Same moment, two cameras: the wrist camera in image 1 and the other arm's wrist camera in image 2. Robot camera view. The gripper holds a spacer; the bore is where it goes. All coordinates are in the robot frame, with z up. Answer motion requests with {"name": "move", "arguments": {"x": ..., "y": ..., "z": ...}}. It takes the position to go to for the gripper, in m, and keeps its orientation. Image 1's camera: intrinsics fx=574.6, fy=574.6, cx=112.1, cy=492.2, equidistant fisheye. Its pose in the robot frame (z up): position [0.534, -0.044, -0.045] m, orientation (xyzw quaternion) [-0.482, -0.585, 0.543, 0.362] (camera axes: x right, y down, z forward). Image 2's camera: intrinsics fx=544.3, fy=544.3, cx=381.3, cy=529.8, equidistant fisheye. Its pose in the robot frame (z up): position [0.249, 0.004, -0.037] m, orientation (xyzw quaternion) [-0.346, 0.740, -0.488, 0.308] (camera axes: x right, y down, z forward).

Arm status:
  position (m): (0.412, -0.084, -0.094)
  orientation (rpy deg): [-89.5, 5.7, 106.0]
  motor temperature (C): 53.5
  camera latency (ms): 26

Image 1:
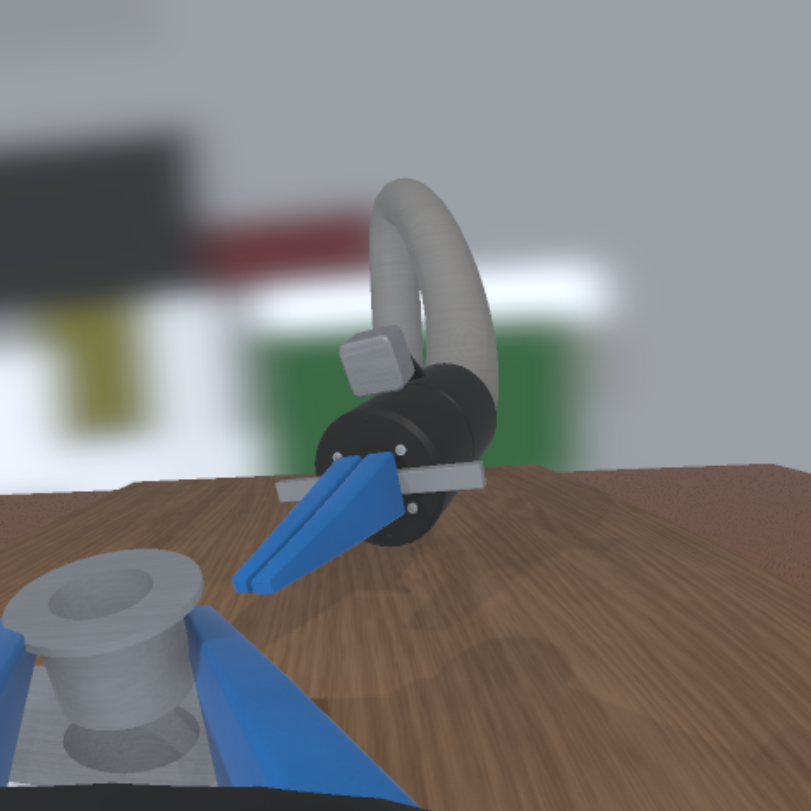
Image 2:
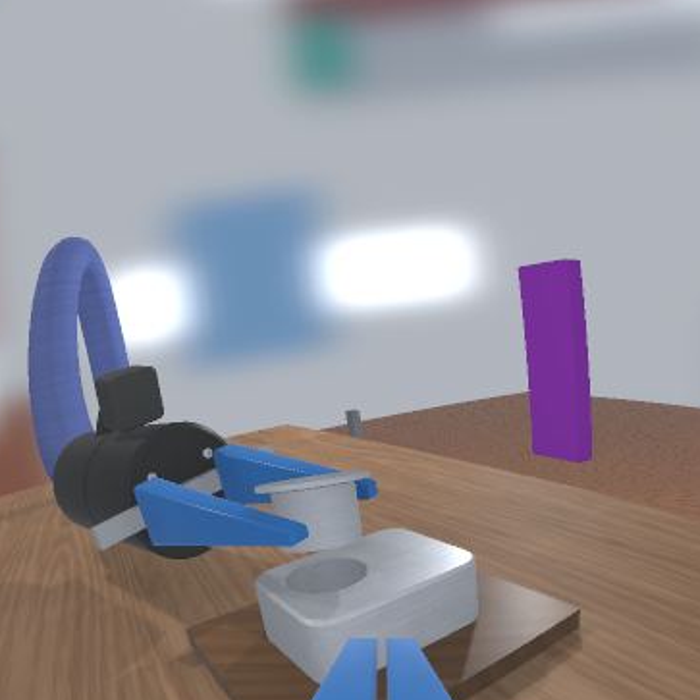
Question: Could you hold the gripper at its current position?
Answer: {"name": "move", "arguments": {"x": 0.412, "y": -0.084, "z": -0.094}}
